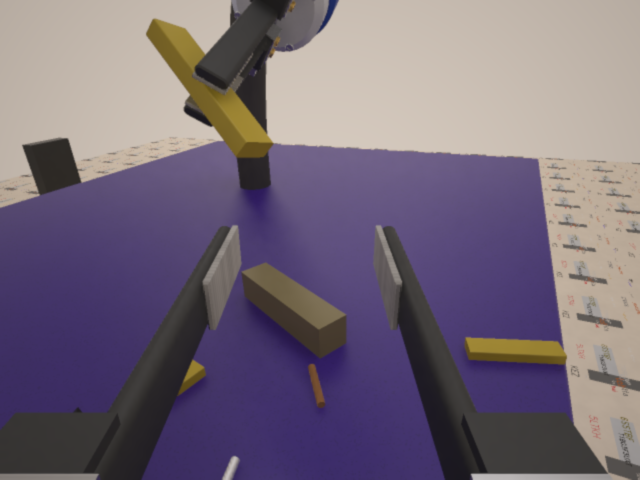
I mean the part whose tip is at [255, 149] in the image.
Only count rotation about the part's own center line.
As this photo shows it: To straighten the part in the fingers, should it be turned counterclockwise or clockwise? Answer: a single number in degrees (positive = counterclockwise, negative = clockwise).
16
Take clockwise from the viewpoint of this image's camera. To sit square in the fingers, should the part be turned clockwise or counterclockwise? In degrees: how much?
Counterclockwise, 16 deg
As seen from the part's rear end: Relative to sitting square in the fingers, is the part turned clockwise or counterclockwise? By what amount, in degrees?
Counterclockwise, 16 deg
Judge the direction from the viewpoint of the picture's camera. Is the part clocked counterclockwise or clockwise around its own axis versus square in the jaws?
Clockwise
